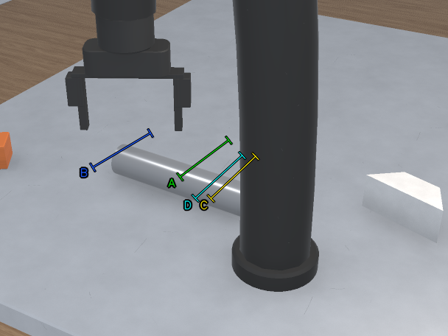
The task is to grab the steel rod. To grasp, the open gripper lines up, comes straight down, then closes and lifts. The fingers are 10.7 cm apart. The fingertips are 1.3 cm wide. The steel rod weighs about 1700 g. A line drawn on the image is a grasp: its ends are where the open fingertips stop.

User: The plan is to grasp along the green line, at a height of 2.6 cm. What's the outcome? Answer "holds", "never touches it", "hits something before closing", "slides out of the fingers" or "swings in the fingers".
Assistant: hits something before closing
